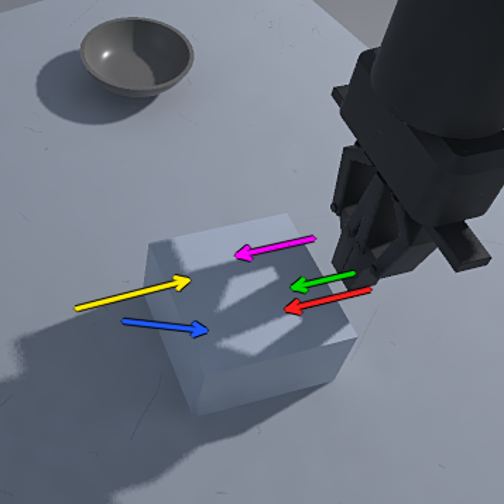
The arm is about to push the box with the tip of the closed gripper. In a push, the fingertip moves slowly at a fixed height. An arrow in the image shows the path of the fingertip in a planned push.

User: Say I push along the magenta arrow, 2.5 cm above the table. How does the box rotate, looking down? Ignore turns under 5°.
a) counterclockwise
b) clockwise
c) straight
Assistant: a
